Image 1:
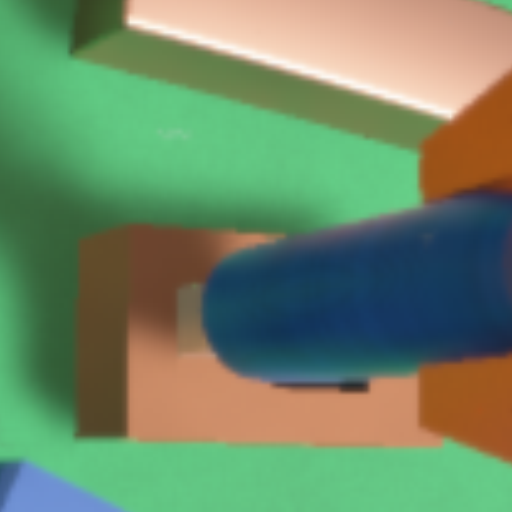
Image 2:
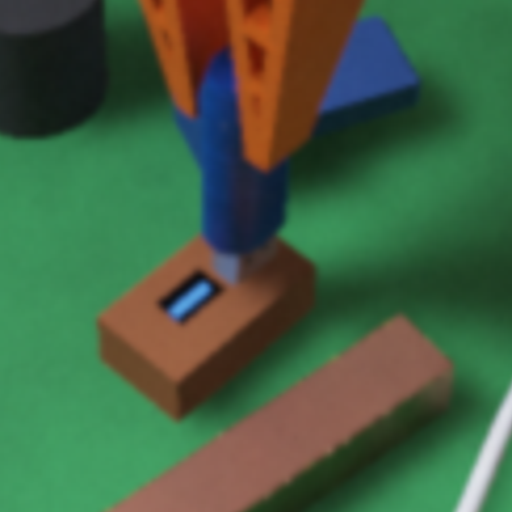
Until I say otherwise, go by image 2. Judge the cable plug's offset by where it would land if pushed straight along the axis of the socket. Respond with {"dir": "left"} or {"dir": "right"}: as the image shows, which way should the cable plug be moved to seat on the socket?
{"dir": "left"}
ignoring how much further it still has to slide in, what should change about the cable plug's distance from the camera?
make it closer
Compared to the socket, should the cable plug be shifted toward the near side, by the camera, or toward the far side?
Toward the near side, 6.5 mm.
